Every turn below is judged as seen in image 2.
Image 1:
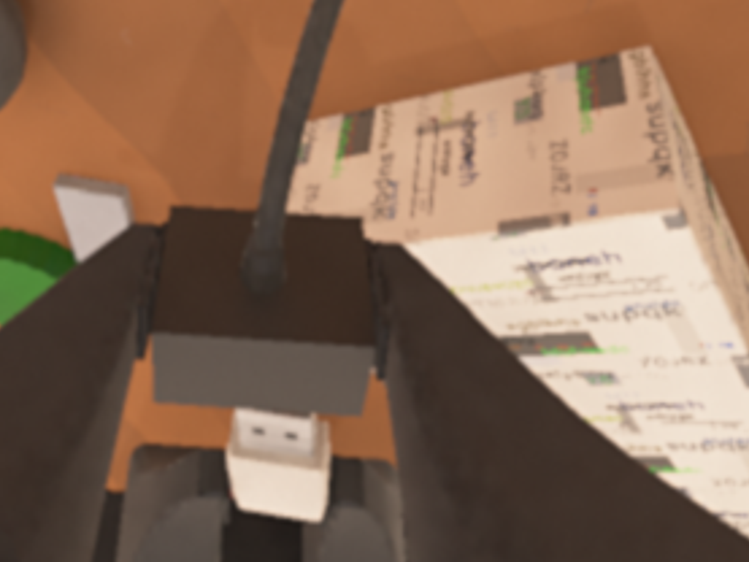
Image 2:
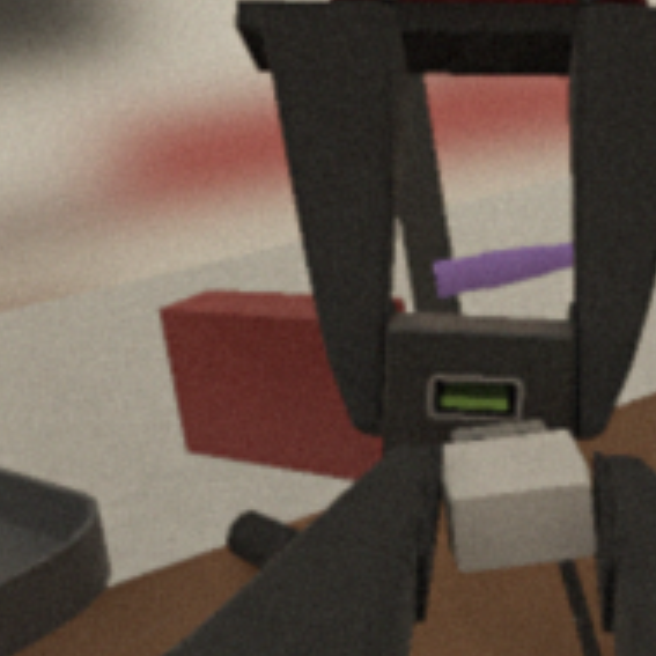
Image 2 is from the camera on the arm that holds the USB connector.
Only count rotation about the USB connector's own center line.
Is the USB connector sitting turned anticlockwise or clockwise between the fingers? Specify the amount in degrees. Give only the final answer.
Anticlockwise, 8°
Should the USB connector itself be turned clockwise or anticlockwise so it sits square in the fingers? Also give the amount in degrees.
Clockwise, 8°
